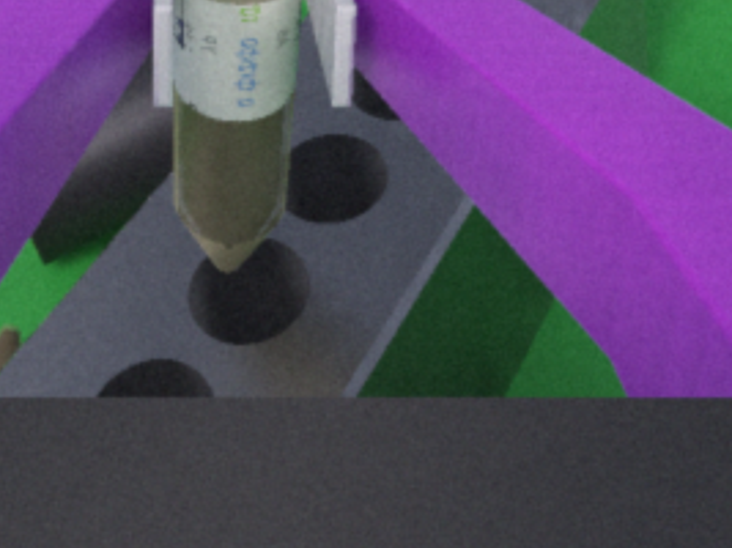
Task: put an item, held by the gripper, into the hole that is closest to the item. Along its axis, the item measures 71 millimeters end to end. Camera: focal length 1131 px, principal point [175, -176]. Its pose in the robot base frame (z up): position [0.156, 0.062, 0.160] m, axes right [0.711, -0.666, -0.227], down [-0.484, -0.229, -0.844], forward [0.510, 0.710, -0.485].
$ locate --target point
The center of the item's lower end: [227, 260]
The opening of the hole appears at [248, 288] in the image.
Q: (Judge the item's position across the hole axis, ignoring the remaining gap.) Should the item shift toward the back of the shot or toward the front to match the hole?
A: Toward the front

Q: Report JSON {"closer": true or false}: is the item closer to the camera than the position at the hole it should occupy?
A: {"closer": false}

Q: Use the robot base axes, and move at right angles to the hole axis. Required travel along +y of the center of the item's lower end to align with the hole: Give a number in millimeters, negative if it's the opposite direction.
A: -4.0

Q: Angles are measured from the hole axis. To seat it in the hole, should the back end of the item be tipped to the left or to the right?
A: left

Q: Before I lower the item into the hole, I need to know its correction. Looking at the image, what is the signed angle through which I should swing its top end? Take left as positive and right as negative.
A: 12°

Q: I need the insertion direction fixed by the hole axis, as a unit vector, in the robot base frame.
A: [0.00, 0.00, -1.00]

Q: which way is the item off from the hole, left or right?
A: left

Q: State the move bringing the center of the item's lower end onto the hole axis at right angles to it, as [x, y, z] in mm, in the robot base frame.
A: [-0.6, -4.0, 0.0]

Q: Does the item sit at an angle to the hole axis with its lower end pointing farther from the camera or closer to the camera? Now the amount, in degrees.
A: 5 degrees farther

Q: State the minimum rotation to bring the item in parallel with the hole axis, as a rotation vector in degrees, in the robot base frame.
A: [-11, -8, 0]

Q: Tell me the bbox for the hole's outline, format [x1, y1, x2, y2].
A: [187, 237, 309, 344]

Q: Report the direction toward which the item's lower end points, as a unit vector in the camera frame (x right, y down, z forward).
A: [0.00, 0.84, 0.54]

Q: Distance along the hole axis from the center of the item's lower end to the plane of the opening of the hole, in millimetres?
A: 2.1 mm

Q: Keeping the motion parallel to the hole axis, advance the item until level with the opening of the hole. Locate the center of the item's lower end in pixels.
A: [230, 270]

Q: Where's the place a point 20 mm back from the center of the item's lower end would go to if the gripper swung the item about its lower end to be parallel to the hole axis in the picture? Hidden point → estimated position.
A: [195, 158]

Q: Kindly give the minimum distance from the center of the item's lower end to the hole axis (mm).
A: 4.0
